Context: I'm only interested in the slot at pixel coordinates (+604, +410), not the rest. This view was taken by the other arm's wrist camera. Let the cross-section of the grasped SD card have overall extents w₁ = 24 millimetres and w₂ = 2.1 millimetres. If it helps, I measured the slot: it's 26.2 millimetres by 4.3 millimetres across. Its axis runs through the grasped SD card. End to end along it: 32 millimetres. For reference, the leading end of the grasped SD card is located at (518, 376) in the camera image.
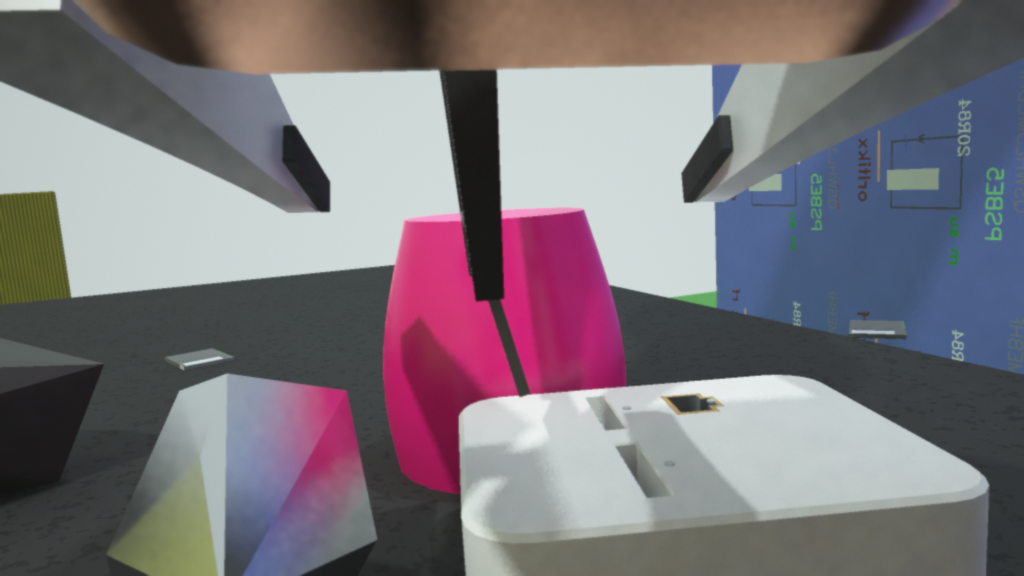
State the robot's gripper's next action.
Tilt the grasped SD card's top 13.5 degrees to the right and 3.7 degrees away from the viewer, pivoting on its lower end. Move the grasped SD card 17 mm to the right and 31 mm away from the viewer. Then push it straight in.
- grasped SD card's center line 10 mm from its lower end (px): (502, 327)
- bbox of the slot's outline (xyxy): [585, 394, 626, 429]
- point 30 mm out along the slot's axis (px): (598, 281)
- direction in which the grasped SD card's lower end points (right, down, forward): [0.29, 0.93, 0.20]
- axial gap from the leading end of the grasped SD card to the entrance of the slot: 17 mm
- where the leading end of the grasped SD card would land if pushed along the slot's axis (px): (523, 463)
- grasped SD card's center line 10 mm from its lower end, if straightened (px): (515, 325)
